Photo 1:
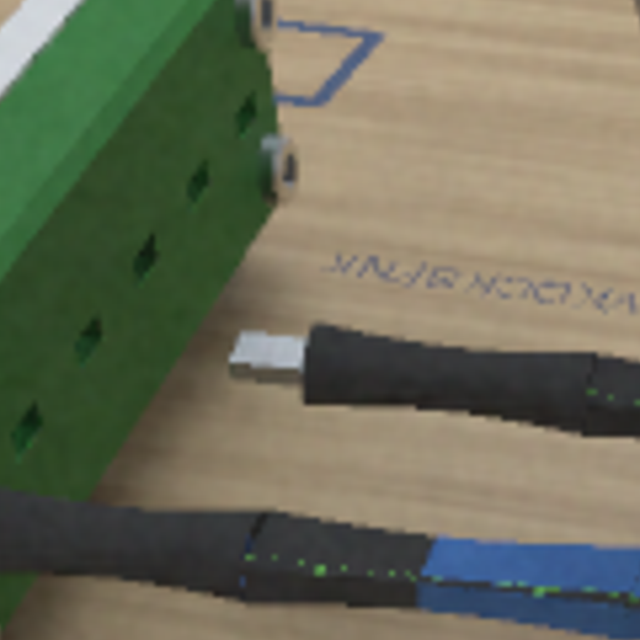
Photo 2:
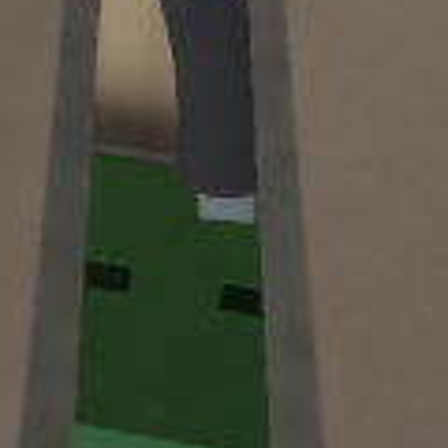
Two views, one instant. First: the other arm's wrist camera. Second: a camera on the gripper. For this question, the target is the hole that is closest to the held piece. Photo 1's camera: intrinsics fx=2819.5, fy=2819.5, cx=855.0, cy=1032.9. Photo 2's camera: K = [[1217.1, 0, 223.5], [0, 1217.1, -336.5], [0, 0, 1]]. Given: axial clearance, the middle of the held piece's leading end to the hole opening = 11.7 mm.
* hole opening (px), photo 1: (89, 341)
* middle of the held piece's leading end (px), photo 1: (236, 355)
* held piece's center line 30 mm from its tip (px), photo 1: (587, 394)
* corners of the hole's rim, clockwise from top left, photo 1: (97, 312), (103, 338), (80, 371), (75, 345)
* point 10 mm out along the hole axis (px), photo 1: (203, 351)
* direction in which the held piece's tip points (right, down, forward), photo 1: [-0.99, -0.11, -0.02]
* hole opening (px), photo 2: (250, 300)
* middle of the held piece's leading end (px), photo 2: (229, 211)
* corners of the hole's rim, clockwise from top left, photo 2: (223, 282), (281, 291), (278, 318), (219, 308)
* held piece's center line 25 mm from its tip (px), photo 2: (211, 14)
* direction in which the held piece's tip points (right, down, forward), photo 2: [0.06, 0.85, 0.52]
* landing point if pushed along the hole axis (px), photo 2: (225, 276)
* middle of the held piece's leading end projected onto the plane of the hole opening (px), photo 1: (103, 343)
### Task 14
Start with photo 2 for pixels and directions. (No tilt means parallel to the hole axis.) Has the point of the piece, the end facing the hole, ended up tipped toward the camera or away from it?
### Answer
Toward the camera
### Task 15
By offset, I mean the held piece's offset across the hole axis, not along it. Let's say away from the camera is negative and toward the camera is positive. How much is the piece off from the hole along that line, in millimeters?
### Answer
-1.9 mm
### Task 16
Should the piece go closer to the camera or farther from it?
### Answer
Closer
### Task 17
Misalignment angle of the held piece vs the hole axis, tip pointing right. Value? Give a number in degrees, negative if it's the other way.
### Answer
5
